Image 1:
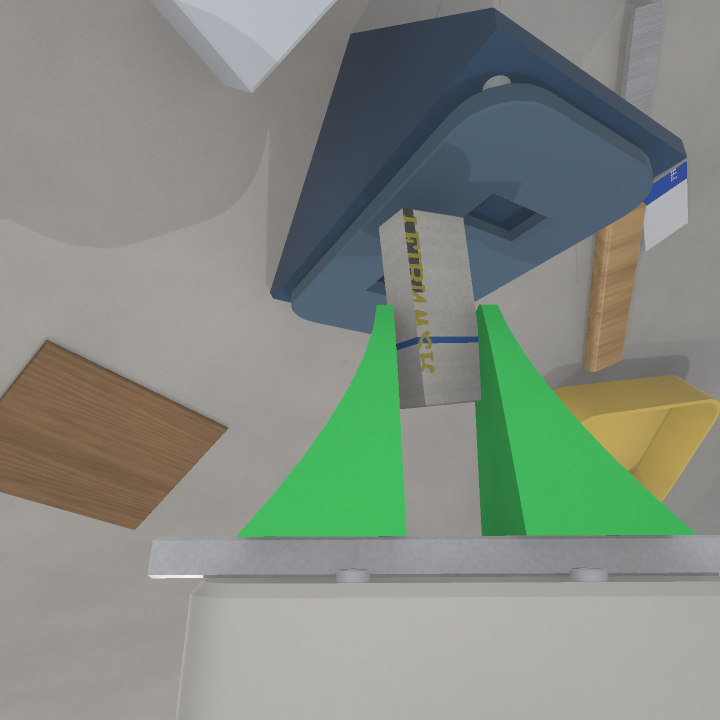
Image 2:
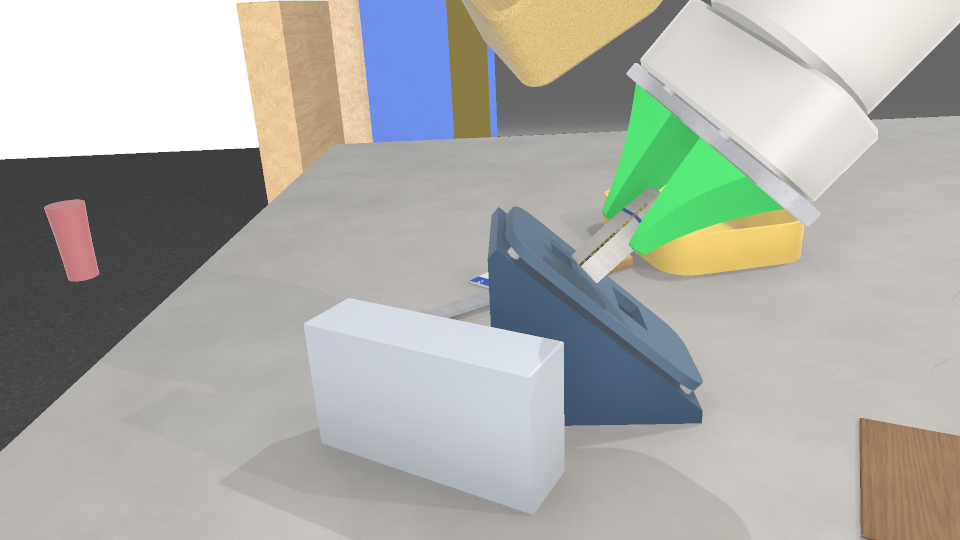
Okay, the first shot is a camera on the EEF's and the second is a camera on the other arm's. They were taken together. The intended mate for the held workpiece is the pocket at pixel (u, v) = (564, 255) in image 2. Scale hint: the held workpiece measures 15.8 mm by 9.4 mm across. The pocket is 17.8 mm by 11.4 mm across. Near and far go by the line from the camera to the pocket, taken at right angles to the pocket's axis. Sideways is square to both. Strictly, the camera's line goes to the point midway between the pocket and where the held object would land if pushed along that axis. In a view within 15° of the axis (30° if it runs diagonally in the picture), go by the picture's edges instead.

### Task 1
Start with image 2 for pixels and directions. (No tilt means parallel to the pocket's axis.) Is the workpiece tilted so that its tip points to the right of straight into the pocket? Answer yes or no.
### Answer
no
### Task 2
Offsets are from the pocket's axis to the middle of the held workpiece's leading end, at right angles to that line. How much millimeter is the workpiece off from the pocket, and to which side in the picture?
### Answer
9.4 mm to the right
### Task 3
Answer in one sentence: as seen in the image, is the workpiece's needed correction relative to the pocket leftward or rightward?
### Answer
Its needed correction is leftward.
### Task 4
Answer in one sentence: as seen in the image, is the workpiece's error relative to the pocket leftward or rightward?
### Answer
Its error is rightward.
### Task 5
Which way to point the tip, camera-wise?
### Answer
Away from the camera.
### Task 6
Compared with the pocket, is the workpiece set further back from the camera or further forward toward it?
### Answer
Further forward
